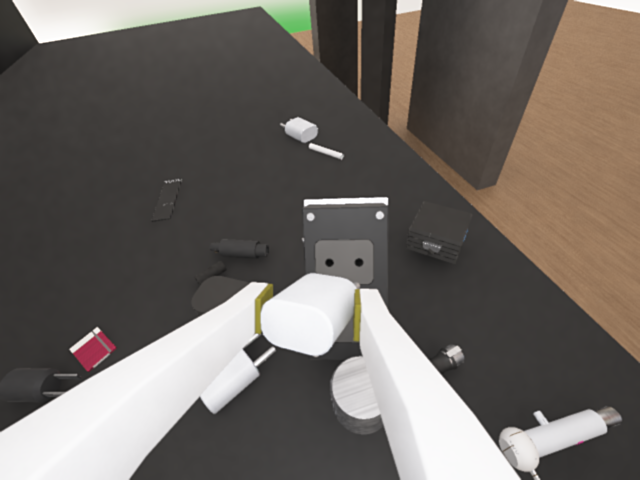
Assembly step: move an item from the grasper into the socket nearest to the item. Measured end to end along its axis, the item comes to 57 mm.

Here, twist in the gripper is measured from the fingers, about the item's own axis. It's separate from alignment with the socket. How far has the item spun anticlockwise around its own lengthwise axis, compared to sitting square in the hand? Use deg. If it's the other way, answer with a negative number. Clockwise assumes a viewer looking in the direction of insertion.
0
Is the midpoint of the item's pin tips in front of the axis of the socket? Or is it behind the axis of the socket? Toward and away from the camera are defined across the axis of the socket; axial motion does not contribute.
Behind
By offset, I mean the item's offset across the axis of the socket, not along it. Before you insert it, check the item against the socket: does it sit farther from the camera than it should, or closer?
Farther
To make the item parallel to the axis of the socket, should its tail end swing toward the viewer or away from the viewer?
Toward
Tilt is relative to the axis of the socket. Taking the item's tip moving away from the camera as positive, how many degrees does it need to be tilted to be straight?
2°
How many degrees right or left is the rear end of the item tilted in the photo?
17° left.
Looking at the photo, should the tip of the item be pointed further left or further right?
It should be pointed further left.
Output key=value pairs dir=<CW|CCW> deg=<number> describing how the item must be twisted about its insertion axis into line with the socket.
dir=CCW deg=4
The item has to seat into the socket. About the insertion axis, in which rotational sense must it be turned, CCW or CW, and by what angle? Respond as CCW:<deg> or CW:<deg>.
CCW:4
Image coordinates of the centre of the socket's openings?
[344, 262]
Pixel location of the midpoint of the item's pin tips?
[340, 283]
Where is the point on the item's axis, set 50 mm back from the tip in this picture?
[301, 320]
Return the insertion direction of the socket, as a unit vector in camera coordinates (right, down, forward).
[0.10, -0.19, 0.98]
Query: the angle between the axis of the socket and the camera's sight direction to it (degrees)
15 degrees
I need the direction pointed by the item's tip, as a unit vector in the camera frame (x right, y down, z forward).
[0.39, -0.19, 0.90]
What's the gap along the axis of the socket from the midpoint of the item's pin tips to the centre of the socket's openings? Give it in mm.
26.5 mm
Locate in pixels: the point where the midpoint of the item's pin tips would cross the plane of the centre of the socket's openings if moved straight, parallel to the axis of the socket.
[341, 269]
